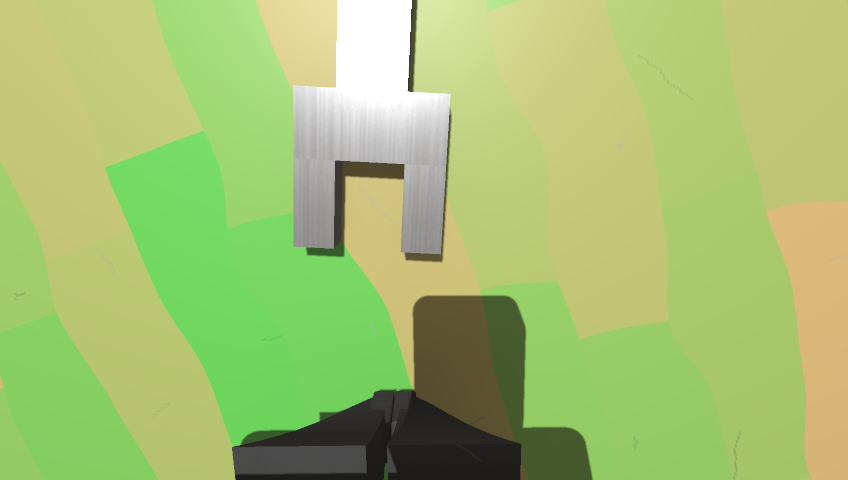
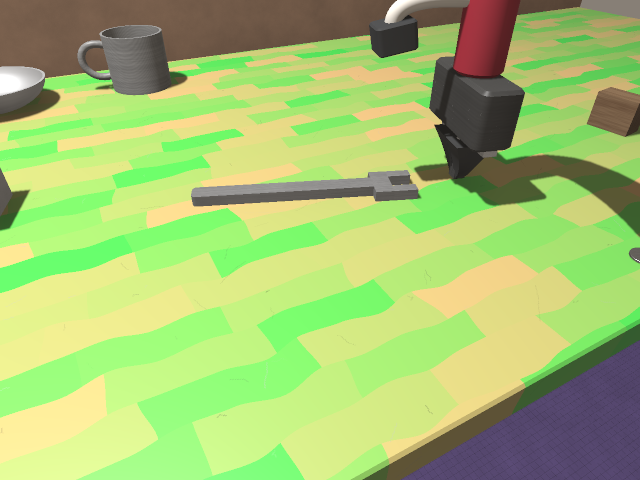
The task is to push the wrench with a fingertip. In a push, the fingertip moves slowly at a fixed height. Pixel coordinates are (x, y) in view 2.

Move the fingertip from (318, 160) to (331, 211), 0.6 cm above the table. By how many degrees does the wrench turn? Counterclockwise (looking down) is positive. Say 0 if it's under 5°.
-26
